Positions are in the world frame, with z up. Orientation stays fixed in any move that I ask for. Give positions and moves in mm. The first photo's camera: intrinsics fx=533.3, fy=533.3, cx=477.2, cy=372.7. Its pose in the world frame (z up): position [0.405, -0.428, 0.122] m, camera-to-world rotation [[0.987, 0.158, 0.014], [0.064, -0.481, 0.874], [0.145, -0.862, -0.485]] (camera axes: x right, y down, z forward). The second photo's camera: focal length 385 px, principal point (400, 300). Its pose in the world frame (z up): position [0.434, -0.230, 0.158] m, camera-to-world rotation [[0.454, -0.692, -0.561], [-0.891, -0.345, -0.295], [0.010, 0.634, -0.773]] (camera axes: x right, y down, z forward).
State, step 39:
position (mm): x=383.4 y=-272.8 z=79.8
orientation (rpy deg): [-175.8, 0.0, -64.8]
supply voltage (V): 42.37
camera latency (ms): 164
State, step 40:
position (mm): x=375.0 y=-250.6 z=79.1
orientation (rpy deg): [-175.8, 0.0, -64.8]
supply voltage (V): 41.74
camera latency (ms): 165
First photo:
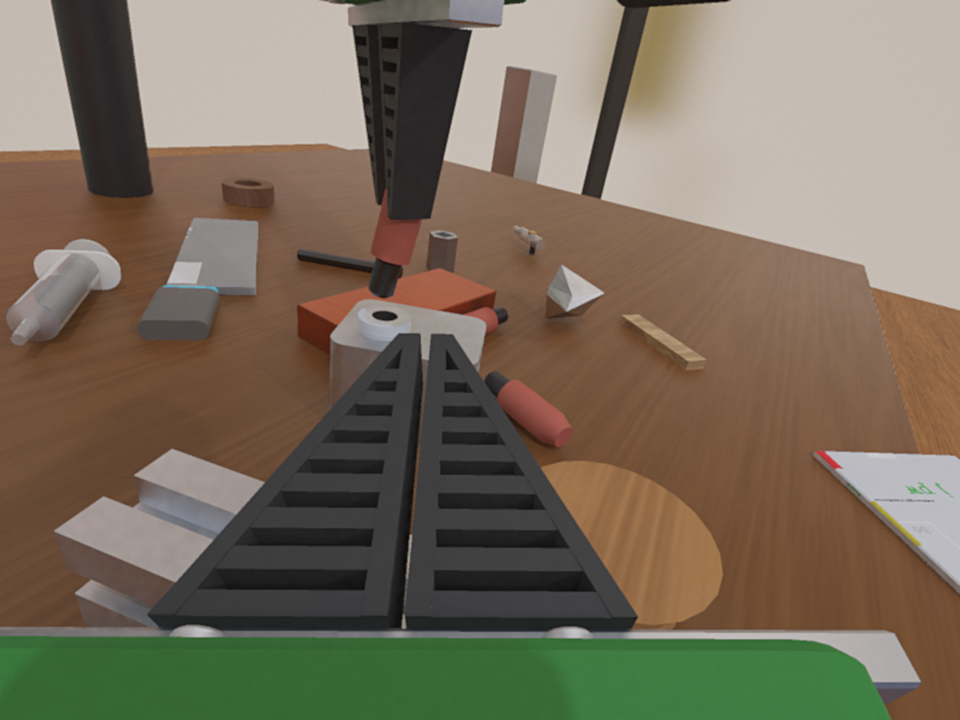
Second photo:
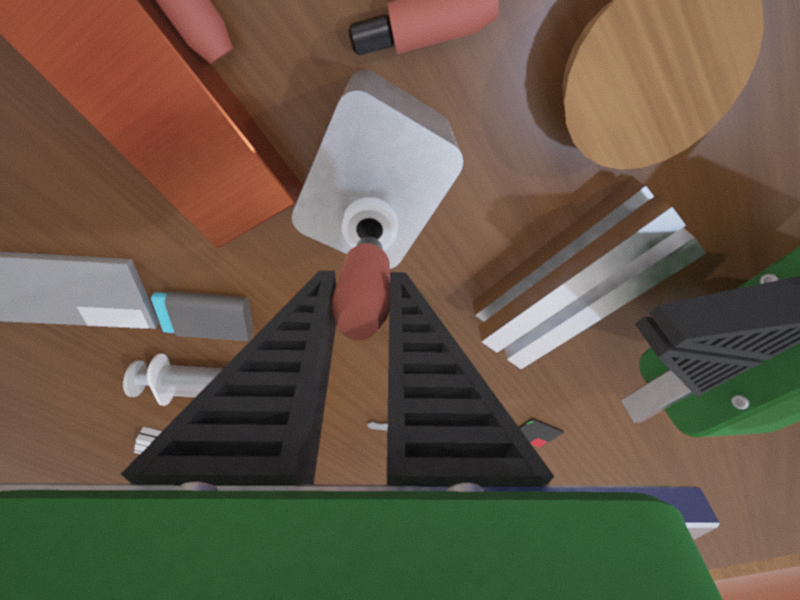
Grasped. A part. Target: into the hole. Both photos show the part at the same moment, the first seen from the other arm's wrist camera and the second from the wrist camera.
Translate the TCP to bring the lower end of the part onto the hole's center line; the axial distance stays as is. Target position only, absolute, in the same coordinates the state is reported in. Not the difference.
x=376.9 y=-249.3 z=79.1

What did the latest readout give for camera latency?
165 ms

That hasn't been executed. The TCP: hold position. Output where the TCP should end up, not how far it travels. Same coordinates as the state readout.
x=375.0 y=-250.6 z=79.1
